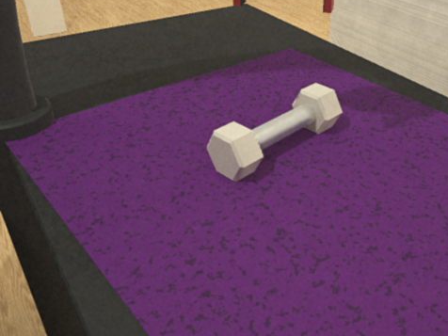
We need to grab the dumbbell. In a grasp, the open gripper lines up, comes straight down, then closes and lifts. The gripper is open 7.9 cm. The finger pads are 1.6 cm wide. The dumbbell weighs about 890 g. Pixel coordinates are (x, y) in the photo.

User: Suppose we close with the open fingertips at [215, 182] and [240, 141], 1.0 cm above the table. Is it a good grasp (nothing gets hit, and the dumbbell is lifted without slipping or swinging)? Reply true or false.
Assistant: false
